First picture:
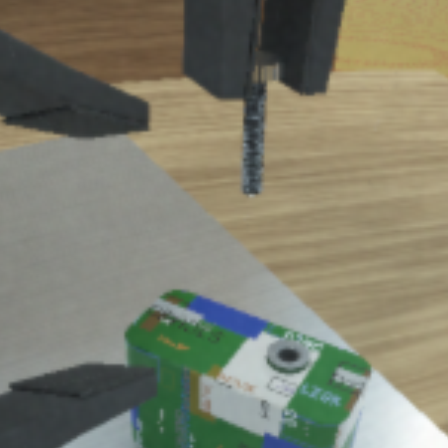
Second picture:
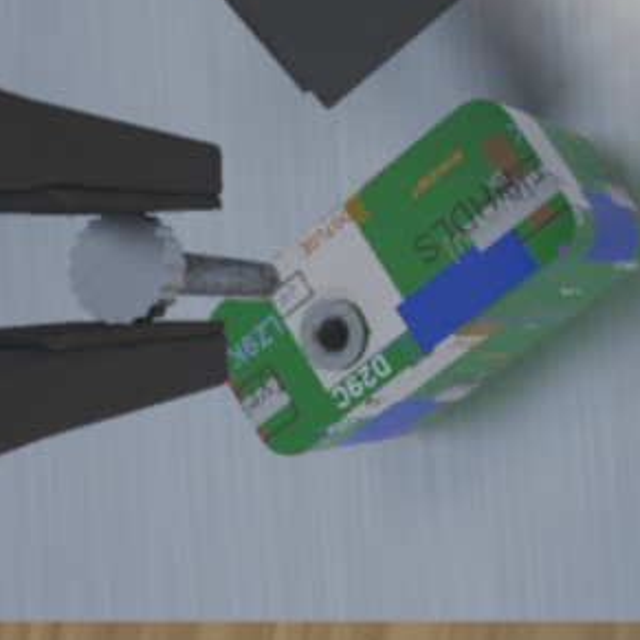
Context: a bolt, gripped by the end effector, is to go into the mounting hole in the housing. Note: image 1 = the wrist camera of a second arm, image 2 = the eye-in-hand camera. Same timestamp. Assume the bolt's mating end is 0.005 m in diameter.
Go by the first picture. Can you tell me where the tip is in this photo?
x=251, y=191
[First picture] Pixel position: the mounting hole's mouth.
x=288, y=353
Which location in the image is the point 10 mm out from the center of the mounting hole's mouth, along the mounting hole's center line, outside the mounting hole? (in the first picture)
x=292, y=322
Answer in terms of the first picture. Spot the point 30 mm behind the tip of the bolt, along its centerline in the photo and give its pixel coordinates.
x=256, y=63
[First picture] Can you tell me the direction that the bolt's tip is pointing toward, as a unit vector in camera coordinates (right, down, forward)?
[-0.05, 0.84, 0.54]
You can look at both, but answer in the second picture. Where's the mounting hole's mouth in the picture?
x=330, y=334
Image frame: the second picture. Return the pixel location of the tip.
x=263, y=281
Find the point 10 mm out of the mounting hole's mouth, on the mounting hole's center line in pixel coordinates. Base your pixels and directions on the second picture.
x=297, y=335
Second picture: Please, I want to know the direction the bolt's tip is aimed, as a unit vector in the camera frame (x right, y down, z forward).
[0.33, 0.04, 0.94]
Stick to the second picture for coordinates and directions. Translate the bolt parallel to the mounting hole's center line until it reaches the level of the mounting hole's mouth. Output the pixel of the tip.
x=407, y=288
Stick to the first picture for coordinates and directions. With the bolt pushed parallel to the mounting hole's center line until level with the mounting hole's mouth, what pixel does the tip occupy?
x=240, y=329
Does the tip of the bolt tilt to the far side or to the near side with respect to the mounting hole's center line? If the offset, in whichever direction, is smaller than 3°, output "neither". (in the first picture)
neither
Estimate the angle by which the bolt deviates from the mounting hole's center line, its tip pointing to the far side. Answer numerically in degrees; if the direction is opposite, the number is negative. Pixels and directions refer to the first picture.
-1.7
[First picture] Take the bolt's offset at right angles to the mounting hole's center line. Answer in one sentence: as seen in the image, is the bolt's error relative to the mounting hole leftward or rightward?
Its error is leftward.
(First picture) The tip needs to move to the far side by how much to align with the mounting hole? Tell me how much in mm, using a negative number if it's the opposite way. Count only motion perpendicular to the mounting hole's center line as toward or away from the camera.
-7
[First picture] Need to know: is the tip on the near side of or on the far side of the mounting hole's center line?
far side
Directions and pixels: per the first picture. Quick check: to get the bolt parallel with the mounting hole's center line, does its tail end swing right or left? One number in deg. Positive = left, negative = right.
-2.4
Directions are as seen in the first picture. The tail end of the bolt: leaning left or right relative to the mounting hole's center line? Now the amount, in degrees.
left, 2.4°
